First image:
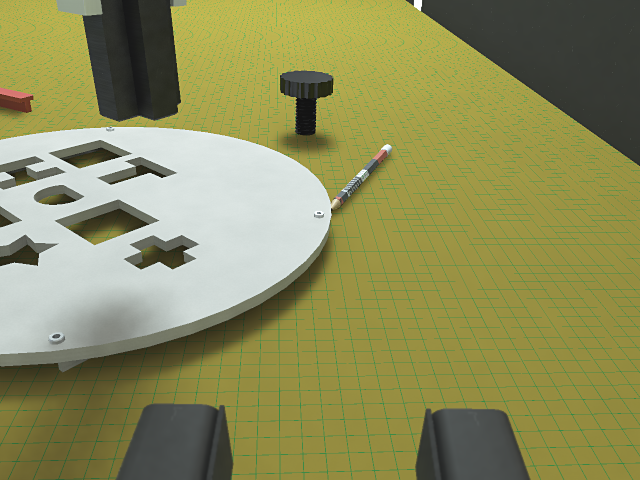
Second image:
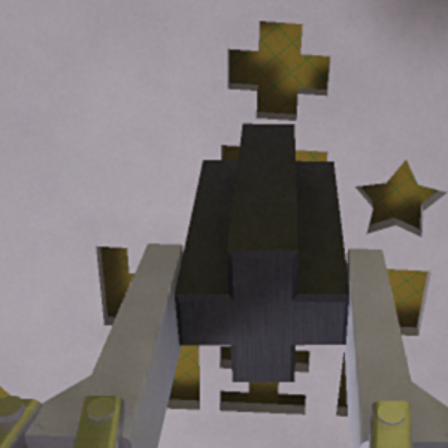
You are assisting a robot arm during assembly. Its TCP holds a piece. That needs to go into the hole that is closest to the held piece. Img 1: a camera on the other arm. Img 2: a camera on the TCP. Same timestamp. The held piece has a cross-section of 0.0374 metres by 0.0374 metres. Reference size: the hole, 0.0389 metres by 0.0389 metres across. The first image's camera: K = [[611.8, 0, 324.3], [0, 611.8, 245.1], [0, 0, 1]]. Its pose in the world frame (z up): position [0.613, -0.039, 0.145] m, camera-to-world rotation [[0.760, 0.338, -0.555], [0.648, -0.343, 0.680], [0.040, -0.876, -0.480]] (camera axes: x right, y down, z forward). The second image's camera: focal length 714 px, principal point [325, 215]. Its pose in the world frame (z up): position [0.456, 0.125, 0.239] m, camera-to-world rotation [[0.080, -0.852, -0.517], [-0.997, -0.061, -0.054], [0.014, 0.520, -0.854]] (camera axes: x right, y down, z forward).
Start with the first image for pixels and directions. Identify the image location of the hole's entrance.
[162, 251]
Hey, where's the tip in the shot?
[141, 110]
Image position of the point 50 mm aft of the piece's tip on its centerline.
[126, 2]
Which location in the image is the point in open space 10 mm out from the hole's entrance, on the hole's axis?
[160, 235]
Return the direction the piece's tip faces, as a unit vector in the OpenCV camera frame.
[-0.01, 0.87, 0.50]
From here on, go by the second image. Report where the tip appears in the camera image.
[269, 180]
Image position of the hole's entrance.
[278, 72]
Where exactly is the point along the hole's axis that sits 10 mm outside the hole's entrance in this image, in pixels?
[277, 82]
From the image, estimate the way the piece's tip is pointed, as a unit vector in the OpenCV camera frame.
[-0.05, -0.53, 0.85]
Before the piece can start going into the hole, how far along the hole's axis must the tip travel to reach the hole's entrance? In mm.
78 mm
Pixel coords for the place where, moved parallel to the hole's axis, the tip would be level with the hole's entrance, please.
[279, 84]
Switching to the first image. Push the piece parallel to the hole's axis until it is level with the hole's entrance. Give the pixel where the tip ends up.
[156, 249]
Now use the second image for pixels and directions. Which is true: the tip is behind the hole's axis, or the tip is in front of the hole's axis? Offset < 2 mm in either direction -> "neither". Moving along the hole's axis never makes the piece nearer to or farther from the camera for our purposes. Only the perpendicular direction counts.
behind
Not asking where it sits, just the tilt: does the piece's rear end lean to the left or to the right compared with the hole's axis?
right
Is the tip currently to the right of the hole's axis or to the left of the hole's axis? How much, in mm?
right, 1 mm
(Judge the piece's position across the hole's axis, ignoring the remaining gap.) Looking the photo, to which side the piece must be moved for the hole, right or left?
Left
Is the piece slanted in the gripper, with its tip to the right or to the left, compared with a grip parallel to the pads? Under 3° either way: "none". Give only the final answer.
none
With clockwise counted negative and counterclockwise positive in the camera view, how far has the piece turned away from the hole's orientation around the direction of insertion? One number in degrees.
+2°
